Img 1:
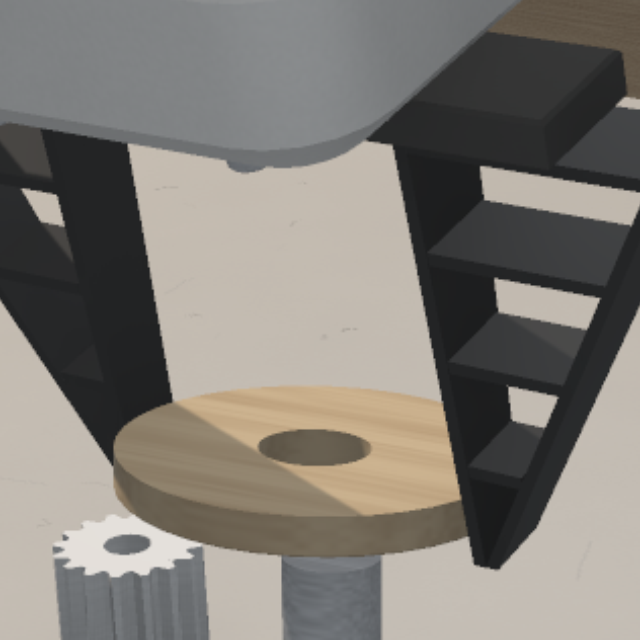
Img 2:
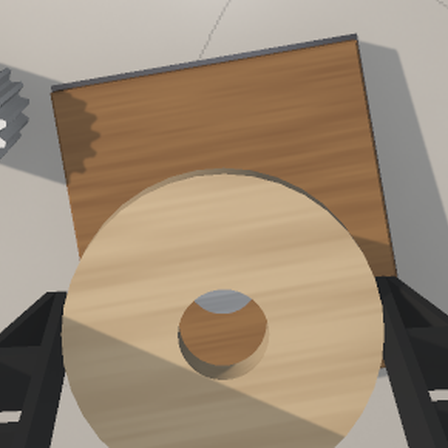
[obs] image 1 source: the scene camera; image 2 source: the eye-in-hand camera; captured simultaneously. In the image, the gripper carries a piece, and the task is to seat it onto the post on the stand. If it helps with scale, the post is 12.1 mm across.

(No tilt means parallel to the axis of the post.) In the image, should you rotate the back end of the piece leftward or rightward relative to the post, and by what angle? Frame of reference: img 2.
Leftward, 2°

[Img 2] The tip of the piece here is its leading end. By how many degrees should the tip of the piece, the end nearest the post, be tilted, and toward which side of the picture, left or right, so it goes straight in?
2° to the right

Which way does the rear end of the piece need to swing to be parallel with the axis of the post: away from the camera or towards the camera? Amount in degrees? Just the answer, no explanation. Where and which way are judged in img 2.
0°

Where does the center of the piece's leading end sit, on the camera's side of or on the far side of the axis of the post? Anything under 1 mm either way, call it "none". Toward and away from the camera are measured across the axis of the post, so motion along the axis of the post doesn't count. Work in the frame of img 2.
far side
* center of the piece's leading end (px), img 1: [314, 486]
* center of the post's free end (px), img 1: [331, 555]
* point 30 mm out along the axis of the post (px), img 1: [329, 314]
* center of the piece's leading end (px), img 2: [223, 322]
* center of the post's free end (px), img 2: [222, 277]
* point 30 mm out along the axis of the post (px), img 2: [219, 353]
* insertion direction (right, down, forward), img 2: [0.00, -0.02, 1.00]
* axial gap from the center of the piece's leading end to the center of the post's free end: 9.7 mm
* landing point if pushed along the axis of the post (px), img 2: [223, 299]
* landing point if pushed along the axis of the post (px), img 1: [315, 564]
